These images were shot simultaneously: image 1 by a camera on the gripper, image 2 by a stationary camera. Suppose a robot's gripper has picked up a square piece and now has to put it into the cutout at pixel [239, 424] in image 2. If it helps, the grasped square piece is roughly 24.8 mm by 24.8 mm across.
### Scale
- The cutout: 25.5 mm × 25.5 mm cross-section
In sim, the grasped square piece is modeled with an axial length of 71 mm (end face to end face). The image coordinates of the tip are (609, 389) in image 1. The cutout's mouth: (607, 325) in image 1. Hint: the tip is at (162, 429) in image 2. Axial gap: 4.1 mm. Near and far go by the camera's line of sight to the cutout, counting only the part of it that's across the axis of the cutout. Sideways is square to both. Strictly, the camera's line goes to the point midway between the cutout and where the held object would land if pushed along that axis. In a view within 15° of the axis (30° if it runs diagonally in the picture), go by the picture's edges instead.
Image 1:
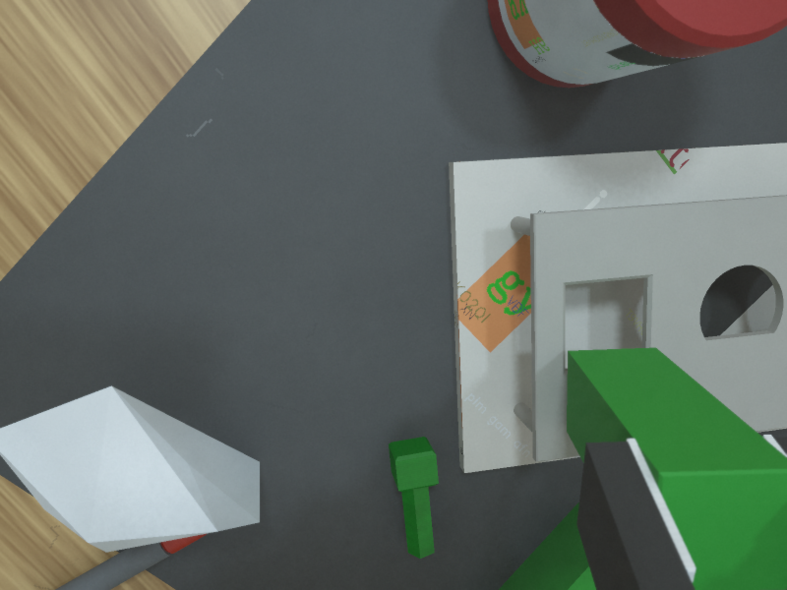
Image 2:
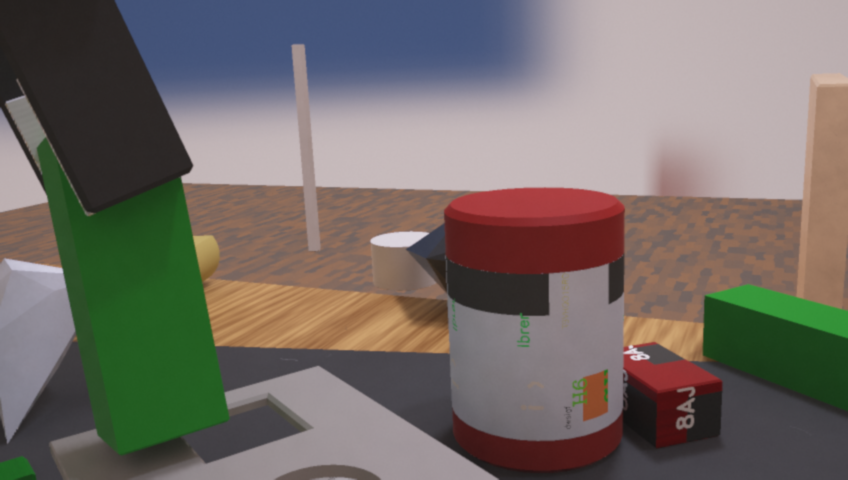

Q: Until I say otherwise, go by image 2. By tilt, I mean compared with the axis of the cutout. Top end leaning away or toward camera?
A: away

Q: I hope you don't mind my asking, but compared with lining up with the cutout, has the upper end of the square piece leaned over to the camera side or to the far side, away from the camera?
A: Far side

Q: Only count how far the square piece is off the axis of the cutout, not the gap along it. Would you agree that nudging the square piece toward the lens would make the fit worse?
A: Yes

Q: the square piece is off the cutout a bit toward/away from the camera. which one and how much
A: toward, 3.8 mm

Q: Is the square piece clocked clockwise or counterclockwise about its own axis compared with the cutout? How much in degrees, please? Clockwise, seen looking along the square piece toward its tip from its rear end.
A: 0 degrees
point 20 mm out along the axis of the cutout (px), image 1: (646, 343)
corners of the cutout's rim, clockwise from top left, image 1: (566, 285), (649, 278), (647, 362), (566, 371)
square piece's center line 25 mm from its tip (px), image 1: (639, 426)
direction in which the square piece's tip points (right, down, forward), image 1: [0.03, -0.23, 0.97]
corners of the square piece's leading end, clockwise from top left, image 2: (100, 437), (197, 407), (227, 421), (121, 455)
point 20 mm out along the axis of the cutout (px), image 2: (231, 349)
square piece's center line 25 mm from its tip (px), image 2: (141, 326)
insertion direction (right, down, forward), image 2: [0.05, 0.97, 0.22]
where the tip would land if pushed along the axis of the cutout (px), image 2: (164, 445)
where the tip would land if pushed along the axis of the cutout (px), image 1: (602, 384)
